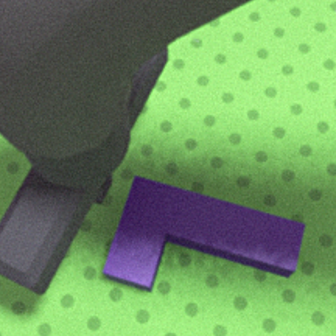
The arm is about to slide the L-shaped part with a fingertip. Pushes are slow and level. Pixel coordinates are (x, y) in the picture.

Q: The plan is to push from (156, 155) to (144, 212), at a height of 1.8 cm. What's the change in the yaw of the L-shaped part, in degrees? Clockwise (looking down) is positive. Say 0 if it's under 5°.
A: -22
